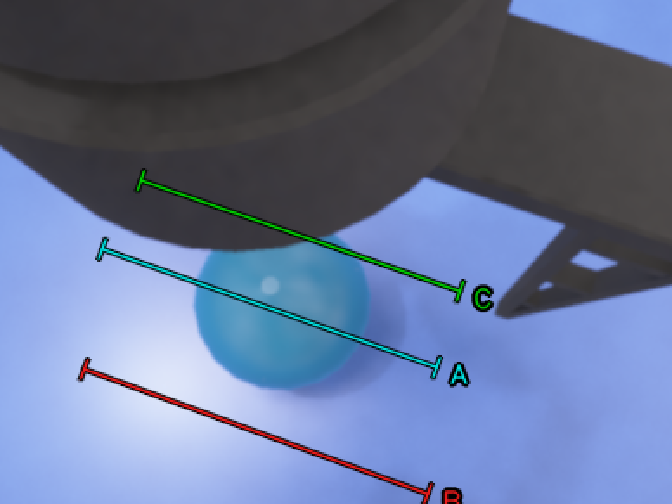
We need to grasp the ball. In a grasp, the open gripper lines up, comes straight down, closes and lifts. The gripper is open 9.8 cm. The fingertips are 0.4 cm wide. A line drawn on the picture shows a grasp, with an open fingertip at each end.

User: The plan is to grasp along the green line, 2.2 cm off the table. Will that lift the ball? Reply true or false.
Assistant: false
